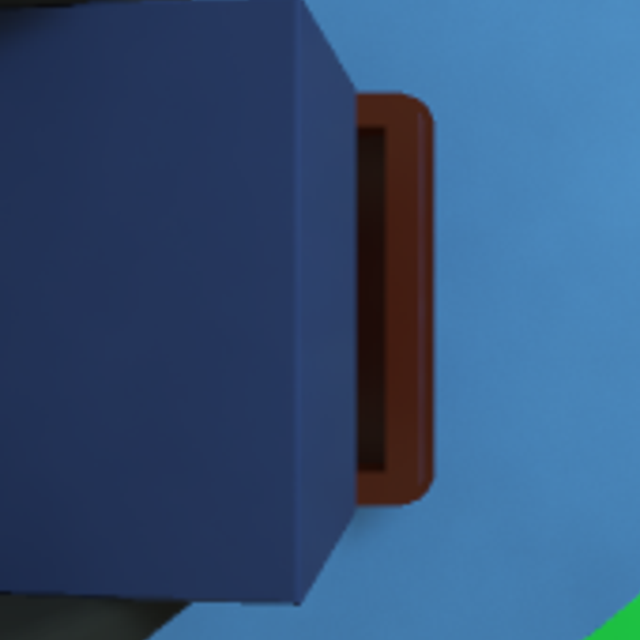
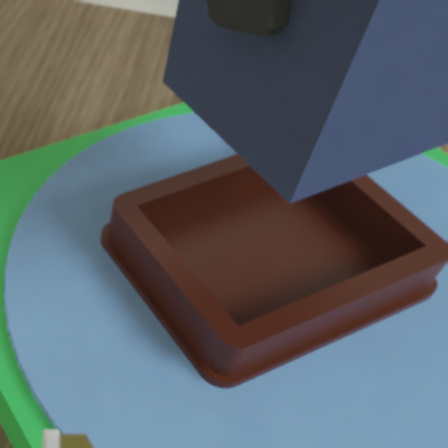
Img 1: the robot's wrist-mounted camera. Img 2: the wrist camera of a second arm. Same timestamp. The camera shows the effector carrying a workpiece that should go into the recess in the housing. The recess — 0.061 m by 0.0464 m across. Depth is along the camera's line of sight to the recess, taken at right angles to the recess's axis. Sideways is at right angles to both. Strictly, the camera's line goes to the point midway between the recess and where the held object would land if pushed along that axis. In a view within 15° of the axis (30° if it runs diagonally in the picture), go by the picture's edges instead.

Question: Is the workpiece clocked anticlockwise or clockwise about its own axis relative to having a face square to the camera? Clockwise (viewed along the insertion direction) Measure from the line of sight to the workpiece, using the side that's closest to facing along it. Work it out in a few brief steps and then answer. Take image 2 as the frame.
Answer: Across its leading end, its midline runs from (266, 53) to (402, 160)
Square to the camera, that would run from (233, 75) to (433, 131)
So it's rolled about 36° clockwise
=> Clockwise
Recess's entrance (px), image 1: (257, 299)
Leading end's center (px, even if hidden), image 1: (199, 300)
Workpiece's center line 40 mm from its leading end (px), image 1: (105, 300)
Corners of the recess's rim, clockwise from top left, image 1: (131, 131), (386, 126), (386, 472), (131, 467)
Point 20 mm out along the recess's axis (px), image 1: (232, 299)
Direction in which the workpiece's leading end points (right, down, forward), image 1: [0.13, 0.00, 0.99]
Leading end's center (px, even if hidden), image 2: (329, 102)
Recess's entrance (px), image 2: (277, 225)
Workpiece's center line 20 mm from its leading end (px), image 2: (366, 17)
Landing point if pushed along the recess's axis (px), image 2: (276, 224)
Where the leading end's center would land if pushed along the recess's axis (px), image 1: (254, 300)
